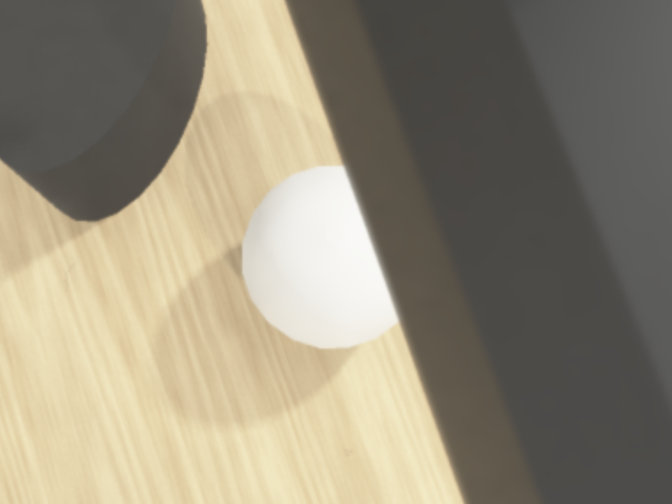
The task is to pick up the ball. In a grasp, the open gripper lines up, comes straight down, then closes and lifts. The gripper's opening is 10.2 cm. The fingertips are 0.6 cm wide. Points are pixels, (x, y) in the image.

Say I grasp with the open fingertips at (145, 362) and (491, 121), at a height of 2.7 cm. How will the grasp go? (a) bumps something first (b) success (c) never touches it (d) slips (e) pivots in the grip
b
